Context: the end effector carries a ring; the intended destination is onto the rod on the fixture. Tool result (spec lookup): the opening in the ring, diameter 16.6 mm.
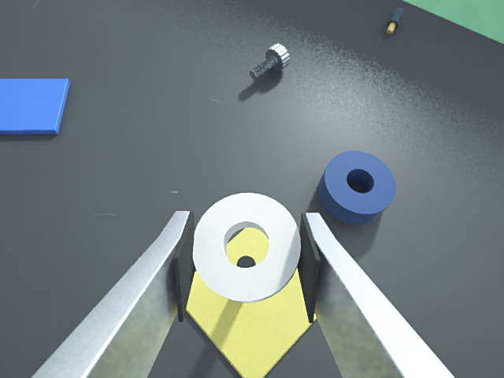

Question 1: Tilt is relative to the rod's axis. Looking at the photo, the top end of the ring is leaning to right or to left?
left

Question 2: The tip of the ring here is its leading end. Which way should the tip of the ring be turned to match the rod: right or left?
Left

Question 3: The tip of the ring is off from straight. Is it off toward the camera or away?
away

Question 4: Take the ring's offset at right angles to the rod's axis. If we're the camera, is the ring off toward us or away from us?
toward us

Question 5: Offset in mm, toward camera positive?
0.9 mm
